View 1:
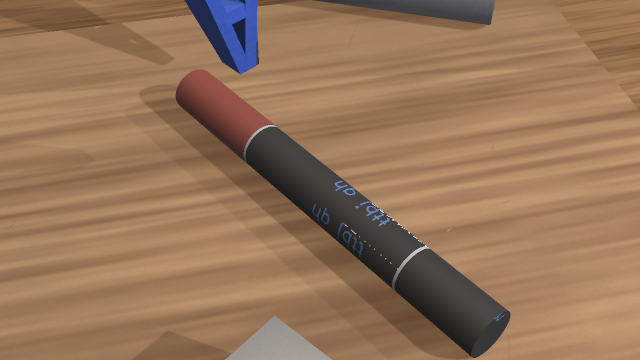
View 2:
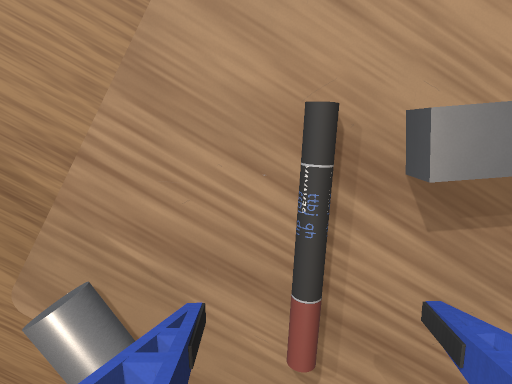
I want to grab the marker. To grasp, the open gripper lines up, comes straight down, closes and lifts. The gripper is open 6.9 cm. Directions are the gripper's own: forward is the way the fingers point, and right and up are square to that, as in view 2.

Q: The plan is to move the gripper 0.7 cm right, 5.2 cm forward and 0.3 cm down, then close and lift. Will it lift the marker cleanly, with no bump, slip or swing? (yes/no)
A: no
